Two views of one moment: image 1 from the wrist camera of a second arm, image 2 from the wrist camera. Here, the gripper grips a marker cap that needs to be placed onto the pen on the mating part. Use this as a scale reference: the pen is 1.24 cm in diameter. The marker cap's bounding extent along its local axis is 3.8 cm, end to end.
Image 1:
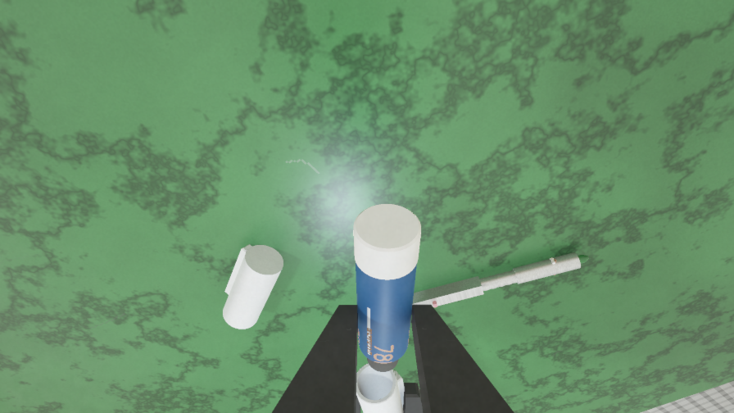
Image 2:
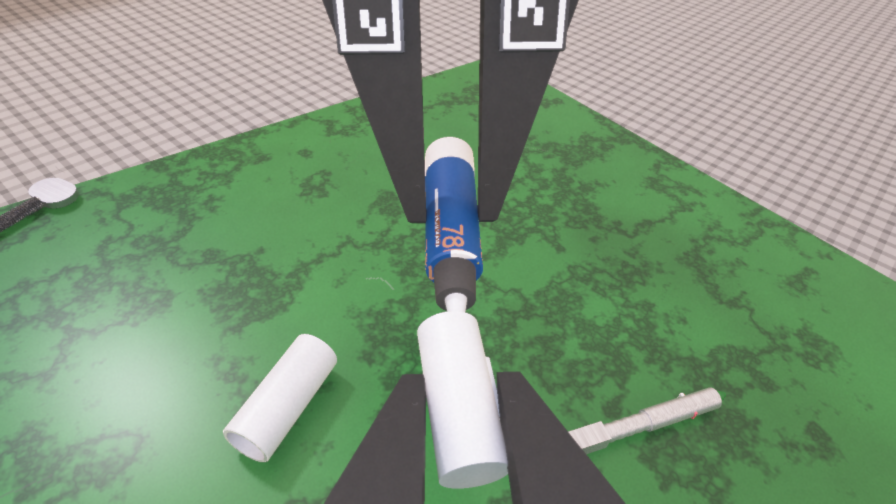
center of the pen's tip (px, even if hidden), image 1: [382, 366]
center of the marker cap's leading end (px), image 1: [375, 381]
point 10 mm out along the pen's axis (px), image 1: [381, 380]
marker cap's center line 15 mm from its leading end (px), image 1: [379, 398]
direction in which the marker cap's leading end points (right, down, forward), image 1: [-0.14, -0.70, -0.70]
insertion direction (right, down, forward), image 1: [-0.01, -0.74, -0.67]
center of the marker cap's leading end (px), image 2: [447, 328]
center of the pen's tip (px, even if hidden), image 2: [456, 320]
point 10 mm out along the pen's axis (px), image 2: [458, 352]
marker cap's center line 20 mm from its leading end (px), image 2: [460, 399]
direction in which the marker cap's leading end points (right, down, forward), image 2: [-0.16, -0.76, 0.63]
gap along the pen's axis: 4.6 mm
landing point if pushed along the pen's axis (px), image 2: [447, 313]
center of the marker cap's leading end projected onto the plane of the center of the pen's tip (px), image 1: [375, 375]
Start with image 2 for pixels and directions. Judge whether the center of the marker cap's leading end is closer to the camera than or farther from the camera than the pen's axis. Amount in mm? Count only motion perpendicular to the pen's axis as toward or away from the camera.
3.4 mm closer
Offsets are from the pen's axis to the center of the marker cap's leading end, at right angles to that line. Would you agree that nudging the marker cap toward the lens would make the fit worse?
Yes
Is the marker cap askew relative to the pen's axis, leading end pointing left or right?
left
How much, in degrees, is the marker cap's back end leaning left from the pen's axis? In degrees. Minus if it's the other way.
-7.5
